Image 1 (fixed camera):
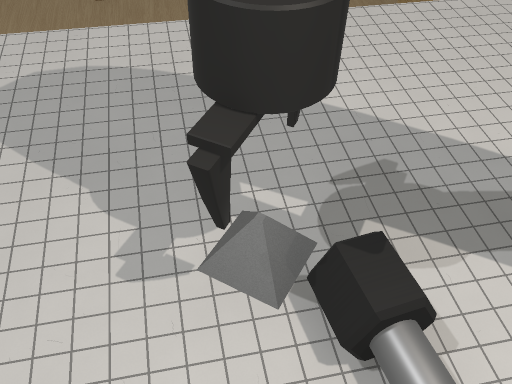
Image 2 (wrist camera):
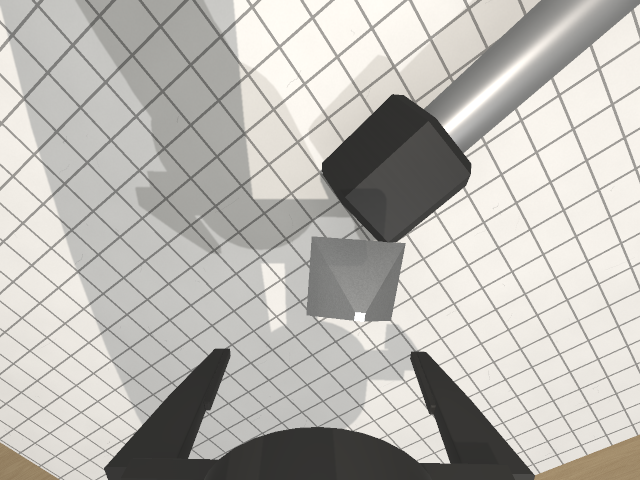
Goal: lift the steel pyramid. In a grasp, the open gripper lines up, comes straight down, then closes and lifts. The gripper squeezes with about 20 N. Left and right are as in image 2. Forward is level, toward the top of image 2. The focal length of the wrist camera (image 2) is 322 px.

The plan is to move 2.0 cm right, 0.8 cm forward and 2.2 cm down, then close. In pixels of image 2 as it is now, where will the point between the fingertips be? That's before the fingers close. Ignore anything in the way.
[361, 308]

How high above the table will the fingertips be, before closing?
2.6 cm

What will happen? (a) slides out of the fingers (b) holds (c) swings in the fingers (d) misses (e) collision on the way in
a
